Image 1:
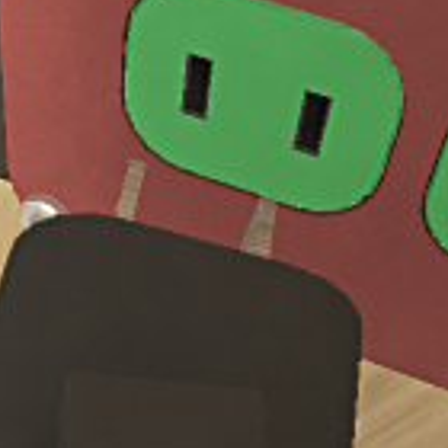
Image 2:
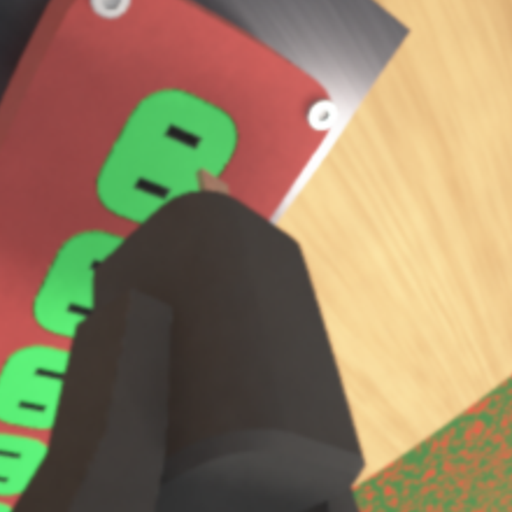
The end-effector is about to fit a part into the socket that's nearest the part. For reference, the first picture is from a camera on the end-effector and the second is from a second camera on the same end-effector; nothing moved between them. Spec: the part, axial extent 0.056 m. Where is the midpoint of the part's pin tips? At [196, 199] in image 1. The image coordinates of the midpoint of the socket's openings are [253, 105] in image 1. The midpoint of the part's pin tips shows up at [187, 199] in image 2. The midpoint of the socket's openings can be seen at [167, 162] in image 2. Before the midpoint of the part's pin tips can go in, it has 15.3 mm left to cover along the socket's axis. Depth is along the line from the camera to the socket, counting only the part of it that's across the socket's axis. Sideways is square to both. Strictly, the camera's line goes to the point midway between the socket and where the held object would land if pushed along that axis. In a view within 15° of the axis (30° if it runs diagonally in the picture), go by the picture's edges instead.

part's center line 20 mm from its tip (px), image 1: [162, 366]
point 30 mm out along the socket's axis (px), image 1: [134, 305]
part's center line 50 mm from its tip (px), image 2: [227, 459]
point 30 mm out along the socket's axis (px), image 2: [209, 243]
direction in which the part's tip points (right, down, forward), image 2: [-0.14, -0.77, 0.62]
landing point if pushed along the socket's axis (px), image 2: [167, 162]
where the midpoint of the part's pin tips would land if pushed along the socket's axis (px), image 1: [252, 105]
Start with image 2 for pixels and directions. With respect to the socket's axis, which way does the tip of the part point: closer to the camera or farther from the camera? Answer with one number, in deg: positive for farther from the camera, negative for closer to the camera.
-7
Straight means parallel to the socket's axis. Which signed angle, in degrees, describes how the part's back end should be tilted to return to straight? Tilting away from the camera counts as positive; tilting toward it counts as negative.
-7°
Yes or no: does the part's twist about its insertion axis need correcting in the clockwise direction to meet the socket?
No
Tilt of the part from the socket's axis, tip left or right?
right
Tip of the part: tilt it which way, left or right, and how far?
12° to the left
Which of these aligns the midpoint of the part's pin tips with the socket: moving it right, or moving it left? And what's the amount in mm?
left, 0.1 mm
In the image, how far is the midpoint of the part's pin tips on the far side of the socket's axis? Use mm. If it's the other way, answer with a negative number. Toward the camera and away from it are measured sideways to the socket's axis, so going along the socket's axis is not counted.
0.0
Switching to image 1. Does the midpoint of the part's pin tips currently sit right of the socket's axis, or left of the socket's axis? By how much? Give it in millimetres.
left, 0.1 mm
